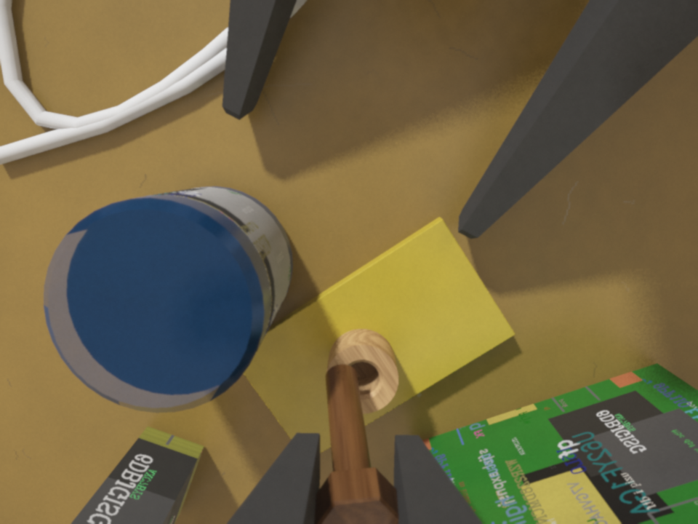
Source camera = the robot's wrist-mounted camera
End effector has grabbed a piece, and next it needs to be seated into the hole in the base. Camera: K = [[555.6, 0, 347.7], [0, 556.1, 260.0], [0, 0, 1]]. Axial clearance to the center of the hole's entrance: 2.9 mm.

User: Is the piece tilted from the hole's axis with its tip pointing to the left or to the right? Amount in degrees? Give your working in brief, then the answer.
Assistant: Tip at (341,376)
30 mm back along its center line: (352,472)
If it were straight, that would be at (337,432)
The difference has a component of 15.6 px to the right
At about 4.81 px/mm, that's 15.6 / 4.81 = 3.2 mm
Its tail end leans asin(3.2 / 30) = 6° that way, so its tip points to the left
So: 6° left
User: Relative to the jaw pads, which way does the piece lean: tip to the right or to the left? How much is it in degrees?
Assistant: 7° left
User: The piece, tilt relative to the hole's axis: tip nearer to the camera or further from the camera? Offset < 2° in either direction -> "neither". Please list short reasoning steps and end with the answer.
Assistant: If it were straight, the piece would be seen about 22° from end-on
It's seen about 42° from end-on
Its tail end leans 42 - 22 = 20° further from the camera, so its tip points nearer to the camera
So: nearer
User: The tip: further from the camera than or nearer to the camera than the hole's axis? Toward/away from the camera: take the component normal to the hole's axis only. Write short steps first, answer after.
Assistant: Tip at (341,376), hole at (362,379)
Gap along the axis ≈ 2.9 mm
Pushed straight in, it lands at (341,372)
Its miss has a component of 7.0 px nearer to the camera
Scale that way ≈ 3.61 px/mm
Offset = 7.0 / 3.61 = 1.9 mm
So: nearer
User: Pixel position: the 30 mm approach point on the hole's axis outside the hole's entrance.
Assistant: (363,434)
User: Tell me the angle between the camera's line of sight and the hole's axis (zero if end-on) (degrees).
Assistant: 22
